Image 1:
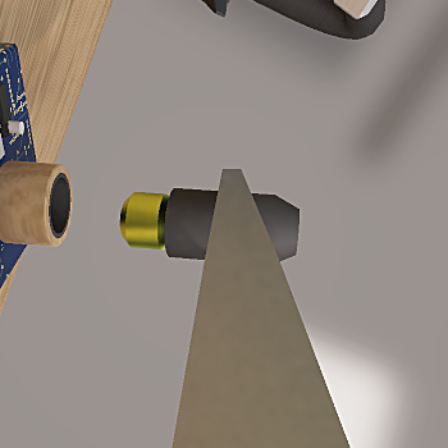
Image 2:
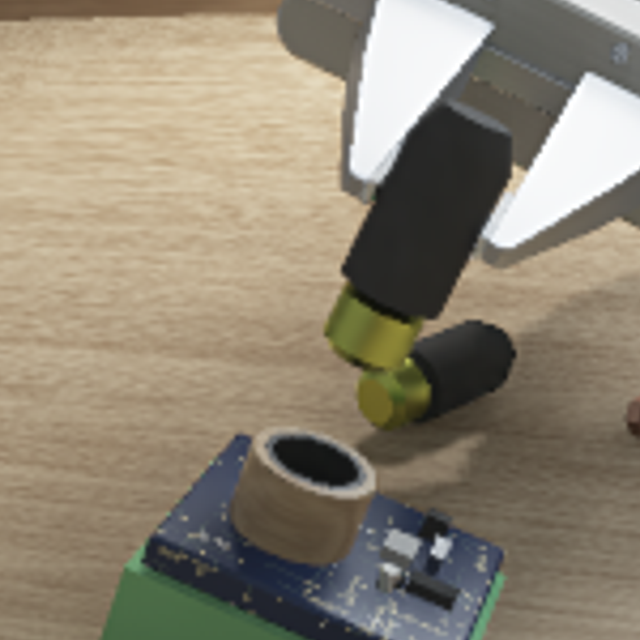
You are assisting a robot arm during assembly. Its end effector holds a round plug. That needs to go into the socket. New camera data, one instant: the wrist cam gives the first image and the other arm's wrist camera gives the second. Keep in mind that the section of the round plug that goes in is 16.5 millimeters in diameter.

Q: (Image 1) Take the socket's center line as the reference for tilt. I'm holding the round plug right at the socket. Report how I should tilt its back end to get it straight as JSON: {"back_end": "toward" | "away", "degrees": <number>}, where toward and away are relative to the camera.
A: {"back_end": "away", "degrees": 7.5}

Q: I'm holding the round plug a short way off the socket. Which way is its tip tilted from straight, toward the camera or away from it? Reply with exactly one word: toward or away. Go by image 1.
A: away

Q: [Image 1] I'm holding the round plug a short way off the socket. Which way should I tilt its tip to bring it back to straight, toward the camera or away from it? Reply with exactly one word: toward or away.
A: toward

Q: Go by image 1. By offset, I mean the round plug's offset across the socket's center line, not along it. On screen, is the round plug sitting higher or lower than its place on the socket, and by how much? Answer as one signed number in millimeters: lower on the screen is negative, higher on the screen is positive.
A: -2.5 mm

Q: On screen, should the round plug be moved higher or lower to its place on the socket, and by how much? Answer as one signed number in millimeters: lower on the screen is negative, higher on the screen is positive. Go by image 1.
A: +2.5 mm

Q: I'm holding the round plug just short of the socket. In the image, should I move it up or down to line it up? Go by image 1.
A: up

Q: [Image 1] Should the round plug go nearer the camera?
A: No
